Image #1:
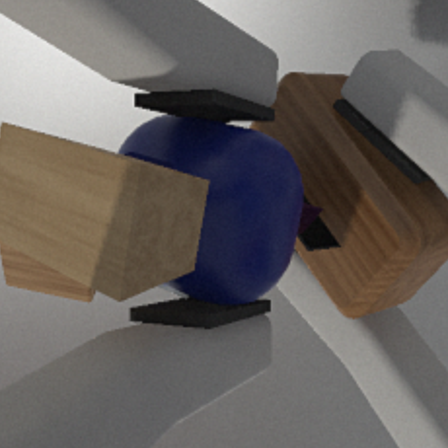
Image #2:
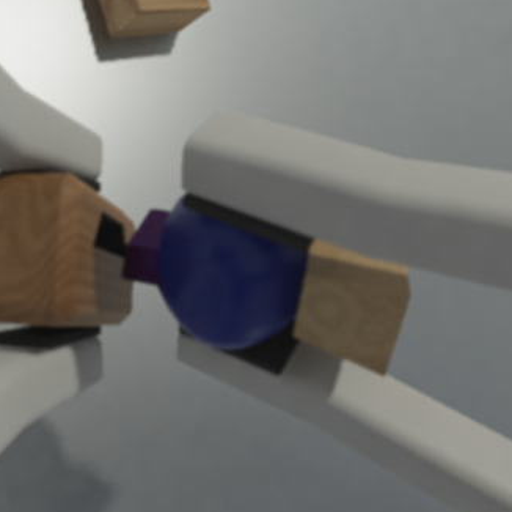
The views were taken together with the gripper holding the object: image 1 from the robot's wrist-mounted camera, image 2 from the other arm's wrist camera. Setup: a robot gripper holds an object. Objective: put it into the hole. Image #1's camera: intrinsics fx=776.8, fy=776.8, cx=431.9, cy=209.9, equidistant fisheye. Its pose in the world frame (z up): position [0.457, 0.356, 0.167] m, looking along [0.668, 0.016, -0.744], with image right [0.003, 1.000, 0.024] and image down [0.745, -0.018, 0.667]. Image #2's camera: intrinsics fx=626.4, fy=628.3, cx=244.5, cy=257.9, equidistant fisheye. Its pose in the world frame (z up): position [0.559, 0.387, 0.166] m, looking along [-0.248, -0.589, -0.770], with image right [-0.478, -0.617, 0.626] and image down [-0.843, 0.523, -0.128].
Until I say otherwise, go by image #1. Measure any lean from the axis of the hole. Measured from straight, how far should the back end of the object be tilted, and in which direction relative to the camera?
8°, away from the camera

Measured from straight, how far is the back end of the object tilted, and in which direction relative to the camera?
8°, toward the camera

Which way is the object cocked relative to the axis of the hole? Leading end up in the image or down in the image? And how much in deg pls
6° down

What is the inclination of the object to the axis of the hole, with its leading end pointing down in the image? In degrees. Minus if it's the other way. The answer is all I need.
6

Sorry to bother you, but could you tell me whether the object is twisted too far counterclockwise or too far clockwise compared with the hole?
Counterclockwise

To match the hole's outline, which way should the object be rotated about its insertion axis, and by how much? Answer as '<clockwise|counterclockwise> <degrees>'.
clockwise 35
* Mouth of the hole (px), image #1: (293, 205)
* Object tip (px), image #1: (274, 208)
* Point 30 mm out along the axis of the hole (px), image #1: (154, 225)
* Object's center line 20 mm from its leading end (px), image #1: (192, 206)
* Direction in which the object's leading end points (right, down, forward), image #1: [0.46, 0.01, 0.89]
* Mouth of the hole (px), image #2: (112, 236)
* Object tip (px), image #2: (138, 236)
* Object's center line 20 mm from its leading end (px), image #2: (247, 257)
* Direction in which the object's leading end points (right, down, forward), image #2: [-0.98, -0.18, 0.07]
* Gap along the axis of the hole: 4.9 mm
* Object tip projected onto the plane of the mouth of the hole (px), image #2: (112, 236)
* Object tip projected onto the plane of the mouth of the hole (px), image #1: (294, 205)
